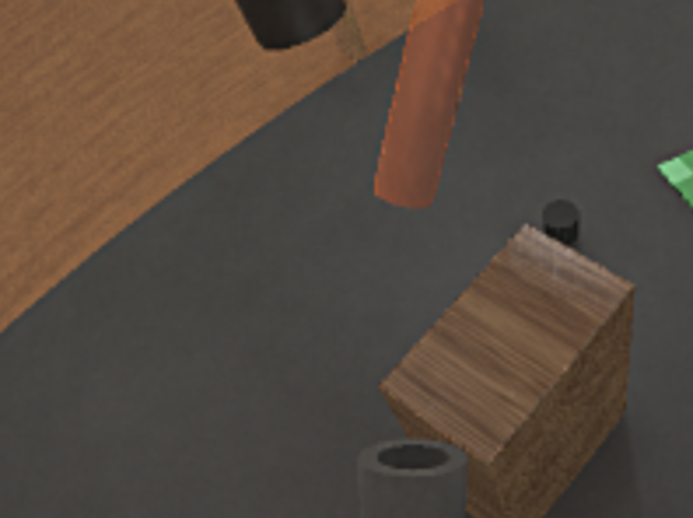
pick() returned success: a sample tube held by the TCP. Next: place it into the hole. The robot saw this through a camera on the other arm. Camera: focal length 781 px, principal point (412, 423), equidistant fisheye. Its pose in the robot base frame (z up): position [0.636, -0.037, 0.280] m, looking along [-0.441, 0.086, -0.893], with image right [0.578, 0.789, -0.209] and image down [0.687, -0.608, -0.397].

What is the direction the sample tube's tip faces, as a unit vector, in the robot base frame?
[0.17, -0.61, -0.78]
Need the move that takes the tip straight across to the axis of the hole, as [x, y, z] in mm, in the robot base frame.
[0.5, 1.2, -0.6]
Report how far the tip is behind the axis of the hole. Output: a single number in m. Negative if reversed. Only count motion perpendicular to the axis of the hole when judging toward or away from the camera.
-0.0004
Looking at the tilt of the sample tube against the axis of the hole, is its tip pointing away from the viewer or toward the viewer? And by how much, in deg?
18 degrees away
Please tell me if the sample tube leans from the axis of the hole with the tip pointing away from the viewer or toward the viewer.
Away
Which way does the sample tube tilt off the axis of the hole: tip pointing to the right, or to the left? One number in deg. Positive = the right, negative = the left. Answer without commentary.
-12
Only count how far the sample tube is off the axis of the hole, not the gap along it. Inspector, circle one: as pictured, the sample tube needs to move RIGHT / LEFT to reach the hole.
Right
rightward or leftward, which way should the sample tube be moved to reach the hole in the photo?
rightward
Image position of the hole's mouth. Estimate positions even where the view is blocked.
(413, 456)
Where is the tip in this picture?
(402, 197)
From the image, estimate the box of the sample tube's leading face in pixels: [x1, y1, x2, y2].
[376, 187, 429, 208]
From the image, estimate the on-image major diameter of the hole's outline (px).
73
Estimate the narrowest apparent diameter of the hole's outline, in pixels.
25
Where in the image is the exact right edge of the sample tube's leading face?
(429, 203)
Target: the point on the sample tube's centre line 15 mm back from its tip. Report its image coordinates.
(428, 90)
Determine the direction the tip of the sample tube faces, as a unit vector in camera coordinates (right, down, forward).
[-0.22, 0.80, 0.56]
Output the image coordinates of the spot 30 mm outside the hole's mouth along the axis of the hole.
(413, 245)
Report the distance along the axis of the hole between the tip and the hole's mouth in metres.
0.0365 m
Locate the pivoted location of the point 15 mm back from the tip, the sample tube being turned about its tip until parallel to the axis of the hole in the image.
(402, 86)
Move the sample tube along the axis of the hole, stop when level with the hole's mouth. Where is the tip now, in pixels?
(403, 457)
